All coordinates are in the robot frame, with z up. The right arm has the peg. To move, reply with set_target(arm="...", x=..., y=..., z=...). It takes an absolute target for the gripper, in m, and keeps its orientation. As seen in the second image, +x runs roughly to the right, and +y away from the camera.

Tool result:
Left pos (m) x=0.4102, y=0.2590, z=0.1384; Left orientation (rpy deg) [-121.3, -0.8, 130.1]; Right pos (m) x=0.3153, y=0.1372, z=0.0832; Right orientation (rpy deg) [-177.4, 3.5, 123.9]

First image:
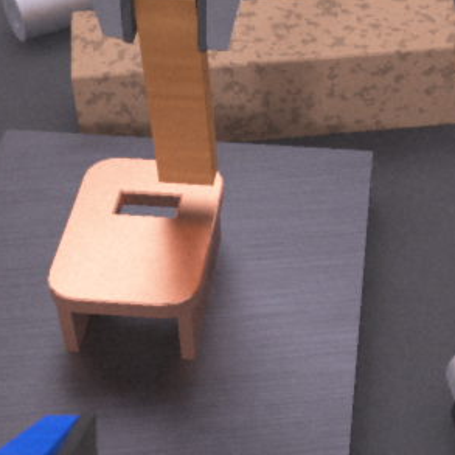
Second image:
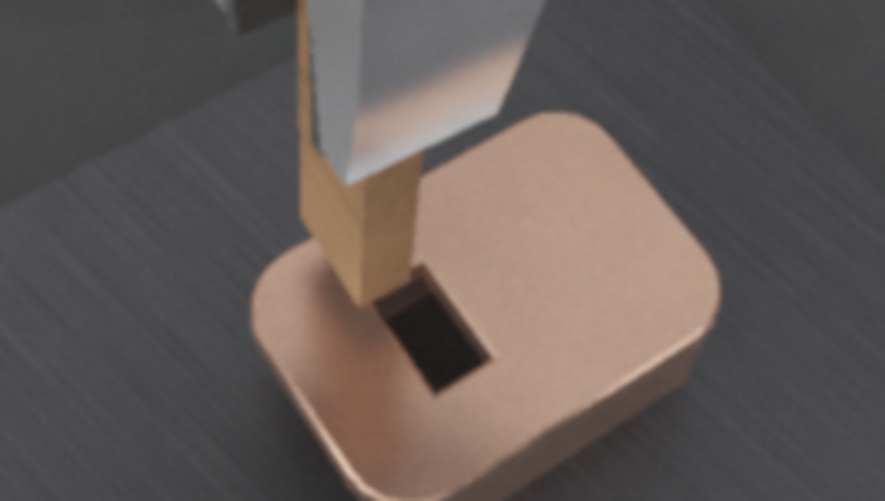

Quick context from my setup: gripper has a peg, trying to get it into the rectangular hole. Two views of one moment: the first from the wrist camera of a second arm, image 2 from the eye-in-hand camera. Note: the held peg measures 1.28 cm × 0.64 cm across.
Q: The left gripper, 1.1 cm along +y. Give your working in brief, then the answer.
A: Now at x=0.4102, y=0.2590, z=0.1384
Move by x=0.0000, y=0.0110, z=0.0000
x: 0.4102 + 0.0000 = 0.4102
y: 0.2590 + 0.0110 = 0.2700
z: 0.1384 + 0.0000 = 0.1384
Answer: set_target(arm="left", x=0.4102, y=0.2700, z=0.1384)
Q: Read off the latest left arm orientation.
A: [-121.3, -0.8, 130.1]
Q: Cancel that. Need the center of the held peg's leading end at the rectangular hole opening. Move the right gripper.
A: set_target(arm="right", x=0.3238, y=0.1316, z=0.0768)
